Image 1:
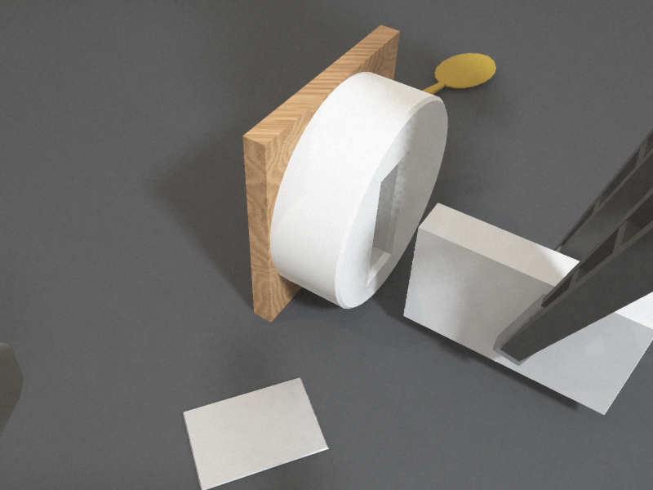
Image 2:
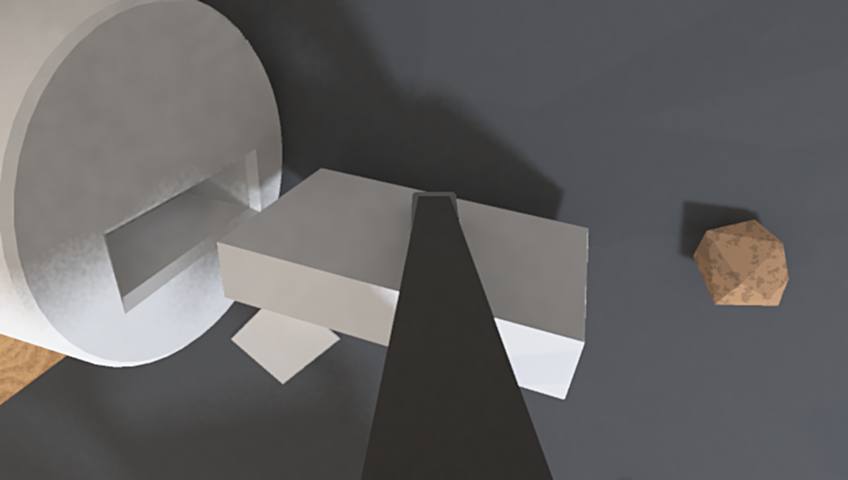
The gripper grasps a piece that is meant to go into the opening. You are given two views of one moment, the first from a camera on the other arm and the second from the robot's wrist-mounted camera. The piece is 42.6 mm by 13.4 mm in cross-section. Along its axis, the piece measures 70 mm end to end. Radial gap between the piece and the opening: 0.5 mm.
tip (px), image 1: [419, 262]
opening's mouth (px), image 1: [386, 222]
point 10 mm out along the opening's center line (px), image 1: [413, 234]
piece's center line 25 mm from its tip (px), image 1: [490, 294]
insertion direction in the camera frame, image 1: [-0.85, -0.41, 0.34]
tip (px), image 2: [278, 224]
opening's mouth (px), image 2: [199, 220]
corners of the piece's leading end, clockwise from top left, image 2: [216, 241], [320, 168], [321, 212], [223, 297]
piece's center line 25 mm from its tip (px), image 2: [376, 249]
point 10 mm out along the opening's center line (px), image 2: [238, 229]
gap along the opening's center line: 15 mm
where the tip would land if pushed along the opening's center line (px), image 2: [224, 212]
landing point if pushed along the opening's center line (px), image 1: [381, 244]
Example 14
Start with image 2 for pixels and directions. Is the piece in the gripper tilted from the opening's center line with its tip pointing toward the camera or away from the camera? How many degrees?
1° away
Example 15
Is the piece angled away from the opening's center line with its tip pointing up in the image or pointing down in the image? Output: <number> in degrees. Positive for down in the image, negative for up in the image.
-1
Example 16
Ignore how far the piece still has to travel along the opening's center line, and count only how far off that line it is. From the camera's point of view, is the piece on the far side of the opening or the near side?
The far side
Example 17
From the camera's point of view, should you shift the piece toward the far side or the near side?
The near side
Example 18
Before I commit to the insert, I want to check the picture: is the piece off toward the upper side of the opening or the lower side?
It's off toward the upper side in the picture.
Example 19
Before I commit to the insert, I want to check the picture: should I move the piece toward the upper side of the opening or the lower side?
Move it toward the lower side in the picture.
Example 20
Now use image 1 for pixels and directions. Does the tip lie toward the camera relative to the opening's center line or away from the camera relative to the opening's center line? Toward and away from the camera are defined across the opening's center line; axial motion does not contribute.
away
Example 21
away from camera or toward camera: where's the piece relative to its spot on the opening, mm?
away from camera, 5 mm
